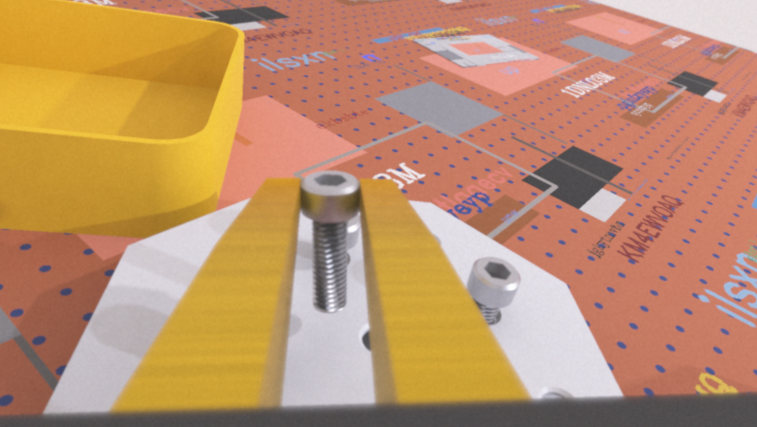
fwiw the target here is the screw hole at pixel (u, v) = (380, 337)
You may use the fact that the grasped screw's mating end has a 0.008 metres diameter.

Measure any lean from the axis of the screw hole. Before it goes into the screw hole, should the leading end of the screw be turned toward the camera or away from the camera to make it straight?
away
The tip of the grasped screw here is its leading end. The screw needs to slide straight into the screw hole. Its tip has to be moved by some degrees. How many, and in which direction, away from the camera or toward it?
8 degrees, away from the camera.
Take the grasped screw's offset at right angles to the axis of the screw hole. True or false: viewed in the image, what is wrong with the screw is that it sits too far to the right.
False
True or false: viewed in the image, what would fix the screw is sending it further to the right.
True
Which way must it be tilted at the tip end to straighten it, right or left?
left
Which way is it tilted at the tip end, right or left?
right
